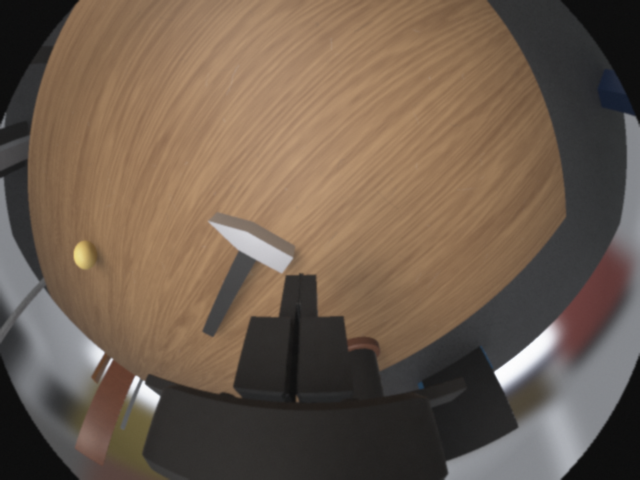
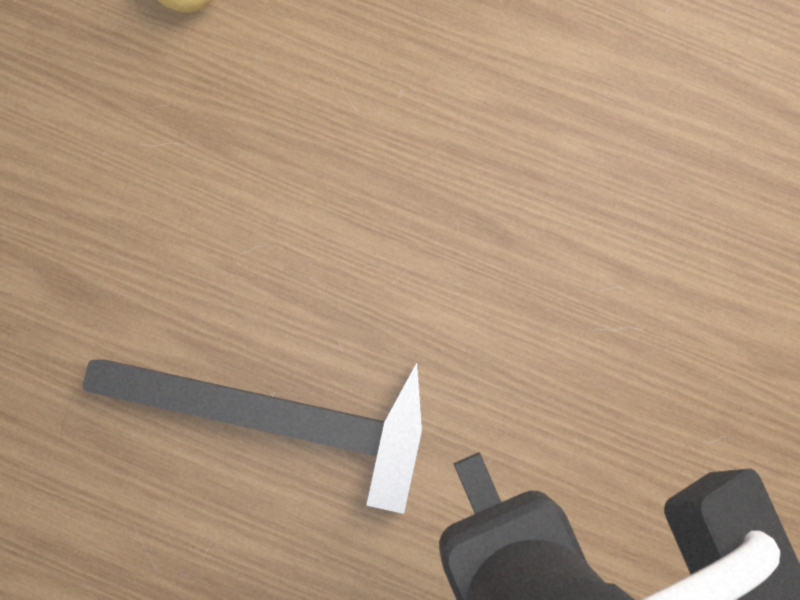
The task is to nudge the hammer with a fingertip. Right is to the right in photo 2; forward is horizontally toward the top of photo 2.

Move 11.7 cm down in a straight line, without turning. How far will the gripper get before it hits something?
All the way
